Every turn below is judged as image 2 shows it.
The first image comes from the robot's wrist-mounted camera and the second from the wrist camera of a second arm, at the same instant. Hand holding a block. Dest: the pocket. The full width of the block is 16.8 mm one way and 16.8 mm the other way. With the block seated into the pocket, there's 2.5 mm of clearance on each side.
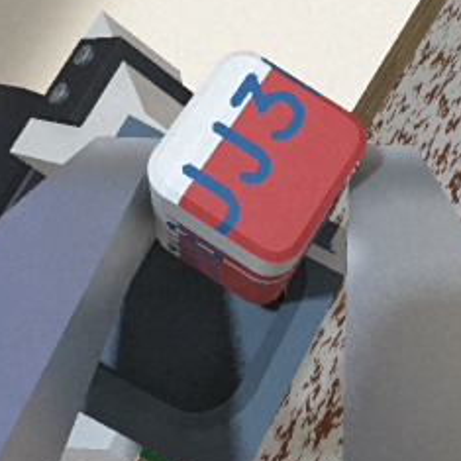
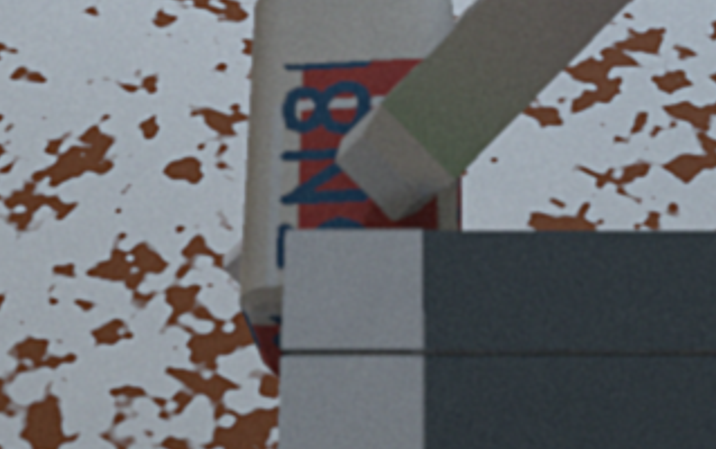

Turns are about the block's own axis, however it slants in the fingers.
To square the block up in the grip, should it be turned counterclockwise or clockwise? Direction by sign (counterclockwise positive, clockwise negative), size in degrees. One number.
-30.0

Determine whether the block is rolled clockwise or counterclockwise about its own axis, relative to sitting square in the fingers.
Counterclockwise
